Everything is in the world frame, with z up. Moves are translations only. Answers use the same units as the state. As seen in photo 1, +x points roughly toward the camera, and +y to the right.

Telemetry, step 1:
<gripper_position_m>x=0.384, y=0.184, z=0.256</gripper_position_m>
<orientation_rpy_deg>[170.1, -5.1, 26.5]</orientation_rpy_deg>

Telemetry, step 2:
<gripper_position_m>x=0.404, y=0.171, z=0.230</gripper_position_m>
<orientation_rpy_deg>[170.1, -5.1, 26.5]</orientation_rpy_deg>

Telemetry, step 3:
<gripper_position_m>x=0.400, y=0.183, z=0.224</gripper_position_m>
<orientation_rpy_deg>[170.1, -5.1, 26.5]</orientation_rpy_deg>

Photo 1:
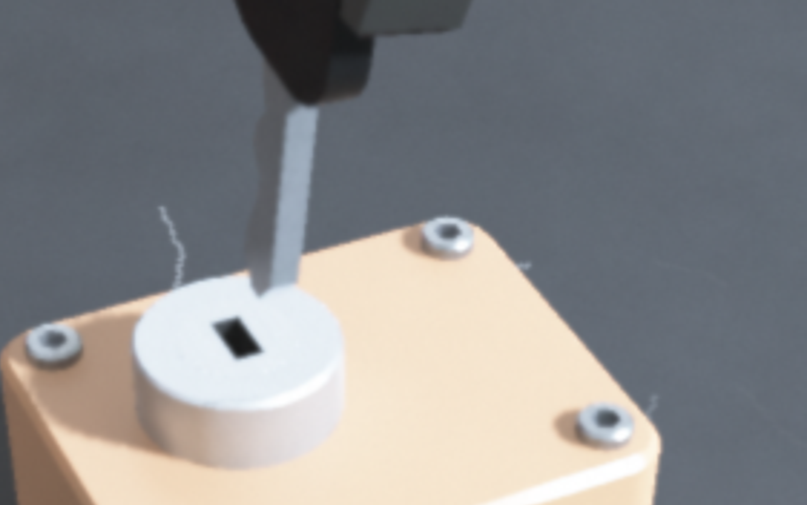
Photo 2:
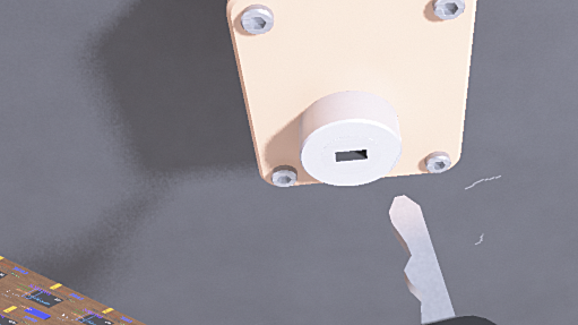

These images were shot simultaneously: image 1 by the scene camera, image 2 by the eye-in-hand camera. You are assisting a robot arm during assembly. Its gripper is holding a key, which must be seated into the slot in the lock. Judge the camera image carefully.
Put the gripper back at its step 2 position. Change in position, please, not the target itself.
x=0.004, y=-0.012, z=0.006
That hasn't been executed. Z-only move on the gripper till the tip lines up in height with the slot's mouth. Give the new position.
x=0.400, y=0.183, z=0.213
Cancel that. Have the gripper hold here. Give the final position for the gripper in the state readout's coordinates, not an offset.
x=0.400, y=0.183, z=0.224
